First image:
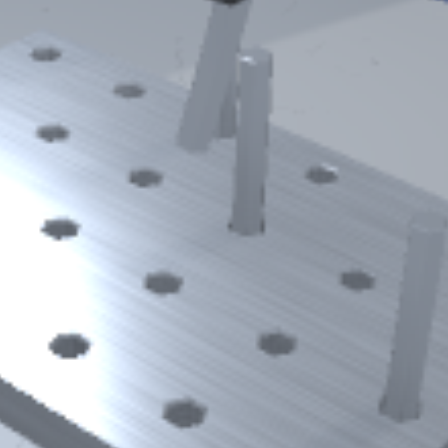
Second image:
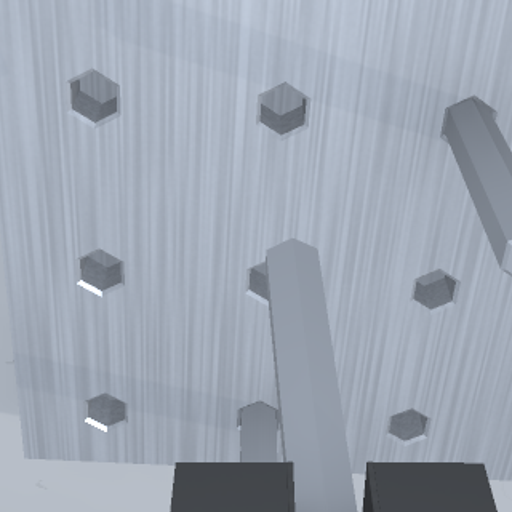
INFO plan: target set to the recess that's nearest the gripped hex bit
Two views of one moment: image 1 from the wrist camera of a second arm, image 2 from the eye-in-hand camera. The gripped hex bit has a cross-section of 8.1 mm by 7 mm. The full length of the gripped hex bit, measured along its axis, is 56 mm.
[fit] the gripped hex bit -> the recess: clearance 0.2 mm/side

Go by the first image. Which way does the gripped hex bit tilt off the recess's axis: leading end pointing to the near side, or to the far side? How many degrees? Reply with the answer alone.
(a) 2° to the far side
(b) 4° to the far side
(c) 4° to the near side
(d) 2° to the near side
b
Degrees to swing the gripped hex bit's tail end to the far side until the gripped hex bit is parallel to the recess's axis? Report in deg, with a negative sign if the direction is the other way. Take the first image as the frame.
4
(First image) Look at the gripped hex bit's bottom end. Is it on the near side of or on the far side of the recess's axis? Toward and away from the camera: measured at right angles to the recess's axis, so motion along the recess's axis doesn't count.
near side
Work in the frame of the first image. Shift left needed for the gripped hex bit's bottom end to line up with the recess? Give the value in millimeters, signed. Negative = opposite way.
5.3
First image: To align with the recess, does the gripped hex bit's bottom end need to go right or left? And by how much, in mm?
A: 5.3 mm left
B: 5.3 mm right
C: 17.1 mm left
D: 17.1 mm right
A
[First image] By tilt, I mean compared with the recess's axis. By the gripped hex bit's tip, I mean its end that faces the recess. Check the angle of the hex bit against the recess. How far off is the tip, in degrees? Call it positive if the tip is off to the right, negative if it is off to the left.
-12°
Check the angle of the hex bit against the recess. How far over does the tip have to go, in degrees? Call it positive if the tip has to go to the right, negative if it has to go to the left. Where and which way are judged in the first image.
+12°
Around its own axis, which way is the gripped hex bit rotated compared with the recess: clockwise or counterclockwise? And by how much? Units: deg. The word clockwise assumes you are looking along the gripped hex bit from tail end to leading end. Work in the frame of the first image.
counterclockwise, 4°
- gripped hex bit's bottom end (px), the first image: [192, 144]
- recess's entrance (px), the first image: [163, 282]
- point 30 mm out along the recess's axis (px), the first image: [167, 170]
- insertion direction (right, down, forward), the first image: [0.07, 0.86, 0.51]
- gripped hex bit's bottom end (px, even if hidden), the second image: [291, 258]
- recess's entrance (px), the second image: [283, 112]
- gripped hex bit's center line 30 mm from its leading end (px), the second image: [311, 428]
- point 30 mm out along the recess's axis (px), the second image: [287, 189]
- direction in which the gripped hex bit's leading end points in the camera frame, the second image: [-0.07, -0.75, 0.66]
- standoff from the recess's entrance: 38.7 mm
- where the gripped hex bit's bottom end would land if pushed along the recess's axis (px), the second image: [285, 147]
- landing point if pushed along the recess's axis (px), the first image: [186, 291]
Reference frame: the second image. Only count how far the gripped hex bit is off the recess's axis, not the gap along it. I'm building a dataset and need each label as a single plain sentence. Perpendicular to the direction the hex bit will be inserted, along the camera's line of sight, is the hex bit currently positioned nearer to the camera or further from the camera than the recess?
It is positioned further from the camera.
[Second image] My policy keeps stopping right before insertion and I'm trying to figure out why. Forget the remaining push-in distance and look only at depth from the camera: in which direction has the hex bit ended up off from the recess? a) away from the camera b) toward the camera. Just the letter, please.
a
